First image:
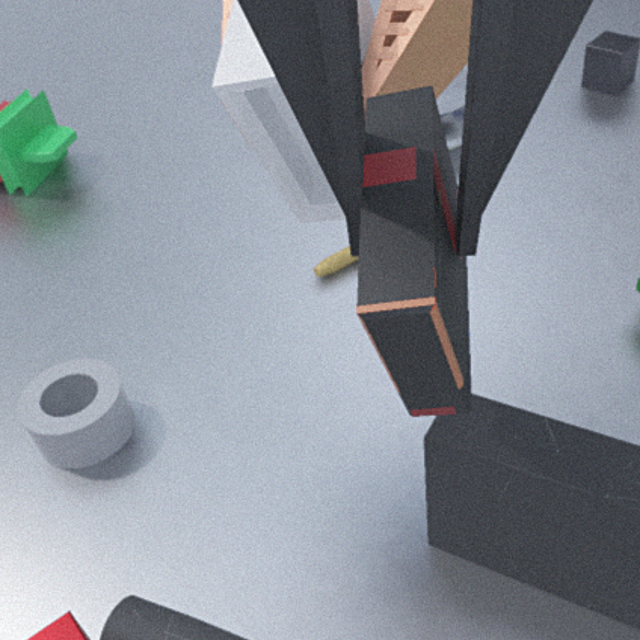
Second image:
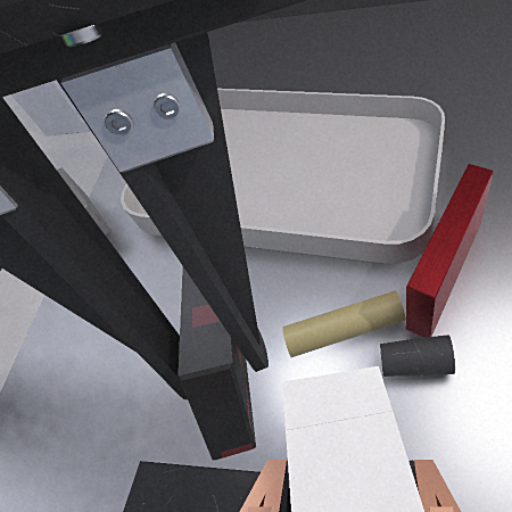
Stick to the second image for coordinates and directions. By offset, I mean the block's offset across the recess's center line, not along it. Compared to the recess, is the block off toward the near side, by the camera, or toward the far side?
Toward the near side, 2 mm.
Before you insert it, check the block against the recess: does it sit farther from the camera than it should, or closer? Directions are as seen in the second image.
Closer
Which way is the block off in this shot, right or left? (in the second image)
It's off to the left.
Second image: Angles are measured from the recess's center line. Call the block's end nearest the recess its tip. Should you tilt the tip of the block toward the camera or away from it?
toward
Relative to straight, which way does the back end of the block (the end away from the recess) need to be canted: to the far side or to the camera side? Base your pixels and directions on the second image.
Far side
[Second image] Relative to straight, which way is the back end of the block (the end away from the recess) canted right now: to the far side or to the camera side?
Camera side
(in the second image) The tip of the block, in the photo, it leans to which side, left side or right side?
right
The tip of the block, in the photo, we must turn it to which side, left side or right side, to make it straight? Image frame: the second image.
left
